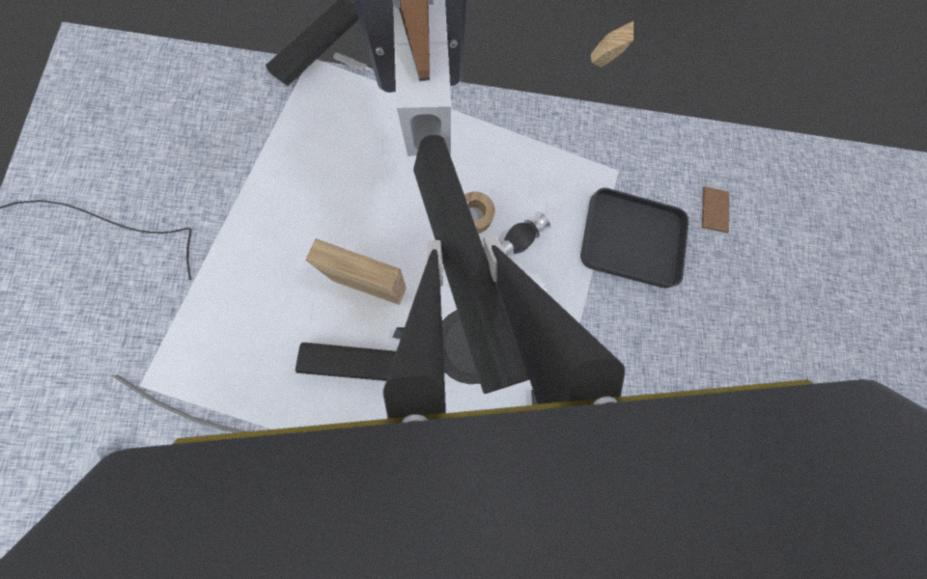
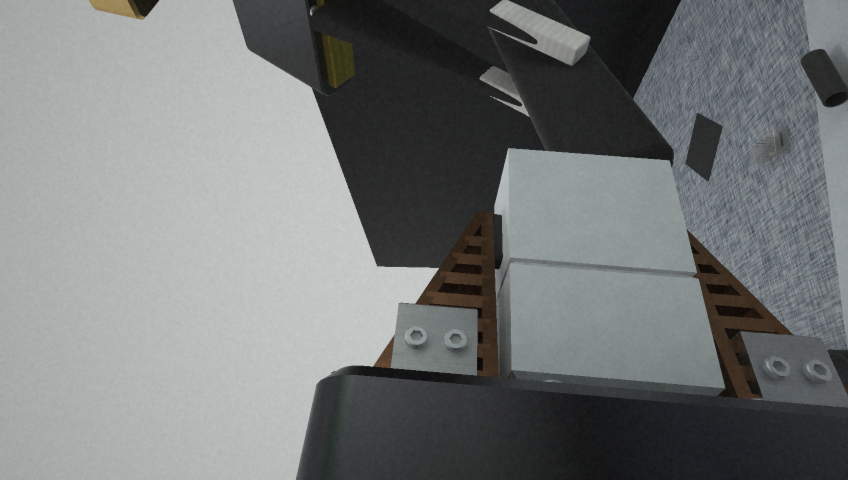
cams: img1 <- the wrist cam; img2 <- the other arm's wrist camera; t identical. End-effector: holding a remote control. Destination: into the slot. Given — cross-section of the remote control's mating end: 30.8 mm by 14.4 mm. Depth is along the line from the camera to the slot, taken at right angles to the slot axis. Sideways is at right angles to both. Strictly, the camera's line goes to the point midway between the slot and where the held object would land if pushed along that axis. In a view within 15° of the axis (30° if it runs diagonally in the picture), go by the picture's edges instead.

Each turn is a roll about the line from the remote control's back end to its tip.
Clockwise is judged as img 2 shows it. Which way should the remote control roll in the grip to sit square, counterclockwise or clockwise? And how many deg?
Clockwise, 17°

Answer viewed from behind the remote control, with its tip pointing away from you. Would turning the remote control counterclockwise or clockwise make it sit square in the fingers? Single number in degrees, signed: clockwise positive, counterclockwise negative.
-17

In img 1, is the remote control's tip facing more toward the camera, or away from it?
Away
